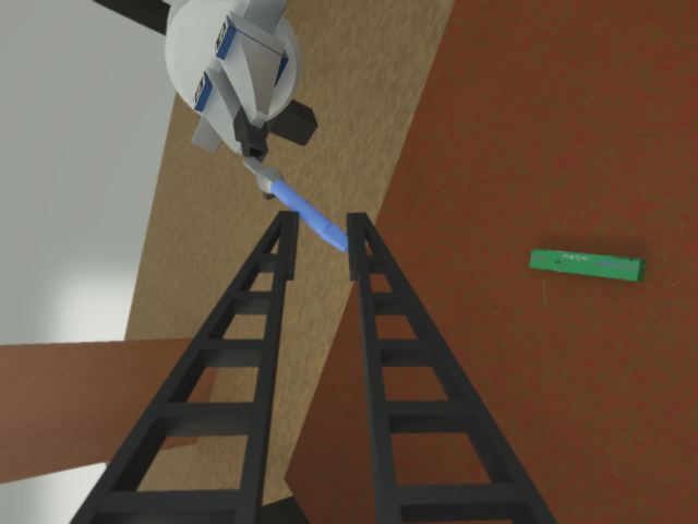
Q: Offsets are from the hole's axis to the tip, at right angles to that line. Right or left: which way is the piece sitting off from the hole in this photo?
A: left

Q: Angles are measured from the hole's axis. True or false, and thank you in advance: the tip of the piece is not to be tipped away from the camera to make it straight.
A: False

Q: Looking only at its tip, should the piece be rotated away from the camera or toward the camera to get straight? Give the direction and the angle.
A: Away from the camera, 4°

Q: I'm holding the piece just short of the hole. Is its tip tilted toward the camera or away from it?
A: Toward the camera.

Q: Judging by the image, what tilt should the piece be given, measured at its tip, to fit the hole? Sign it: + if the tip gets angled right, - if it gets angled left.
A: 27°

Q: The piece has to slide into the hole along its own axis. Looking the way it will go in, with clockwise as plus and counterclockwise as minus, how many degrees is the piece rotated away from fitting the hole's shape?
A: -29°
